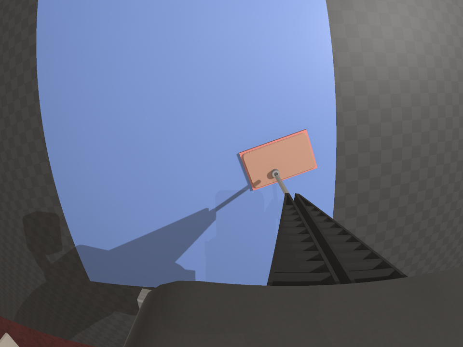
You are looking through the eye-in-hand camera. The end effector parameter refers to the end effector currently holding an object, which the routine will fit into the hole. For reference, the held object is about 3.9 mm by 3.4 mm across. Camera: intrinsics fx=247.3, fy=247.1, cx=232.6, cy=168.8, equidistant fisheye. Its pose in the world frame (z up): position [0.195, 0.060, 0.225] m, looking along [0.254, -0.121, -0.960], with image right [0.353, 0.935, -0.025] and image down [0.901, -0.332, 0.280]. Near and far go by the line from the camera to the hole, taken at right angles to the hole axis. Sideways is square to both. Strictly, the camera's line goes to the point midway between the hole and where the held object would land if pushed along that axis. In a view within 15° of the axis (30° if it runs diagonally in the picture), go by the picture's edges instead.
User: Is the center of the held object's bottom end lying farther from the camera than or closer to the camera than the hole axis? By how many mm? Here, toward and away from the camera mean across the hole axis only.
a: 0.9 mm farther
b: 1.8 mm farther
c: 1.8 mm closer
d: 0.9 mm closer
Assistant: c
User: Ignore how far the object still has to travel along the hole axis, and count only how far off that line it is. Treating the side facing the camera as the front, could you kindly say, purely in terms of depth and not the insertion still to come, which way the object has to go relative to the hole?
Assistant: Toward the back
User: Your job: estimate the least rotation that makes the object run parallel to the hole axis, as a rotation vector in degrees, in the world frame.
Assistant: [2, 0, 0]
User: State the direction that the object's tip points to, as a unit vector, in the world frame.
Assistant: [0.00, -0.03, -1.00]
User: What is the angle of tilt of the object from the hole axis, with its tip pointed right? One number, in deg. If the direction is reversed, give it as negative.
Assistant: -2
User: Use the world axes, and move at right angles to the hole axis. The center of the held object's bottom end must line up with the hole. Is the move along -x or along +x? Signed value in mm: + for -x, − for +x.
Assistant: -1.8
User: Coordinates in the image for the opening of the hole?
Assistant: (275, 174)
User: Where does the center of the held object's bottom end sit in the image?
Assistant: (277, 176)
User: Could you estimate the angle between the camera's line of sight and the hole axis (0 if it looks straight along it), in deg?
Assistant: 19 deg
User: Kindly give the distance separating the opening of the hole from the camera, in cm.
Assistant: 22.6 cm
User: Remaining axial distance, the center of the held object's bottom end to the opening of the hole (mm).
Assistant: Unclear from this far: roughly 5 to 29 mm. A closer look would help.
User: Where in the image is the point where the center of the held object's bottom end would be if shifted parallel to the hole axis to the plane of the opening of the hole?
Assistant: (275, 172)
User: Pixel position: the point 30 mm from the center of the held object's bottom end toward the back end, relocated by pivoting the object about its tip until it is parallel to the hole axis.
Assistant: (282, 189)
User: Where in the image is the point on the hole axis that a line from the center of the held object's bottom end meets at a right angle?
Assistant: (277, 178)
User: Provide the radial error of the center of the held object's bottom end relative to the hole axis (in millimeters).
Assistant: 1.8 mm
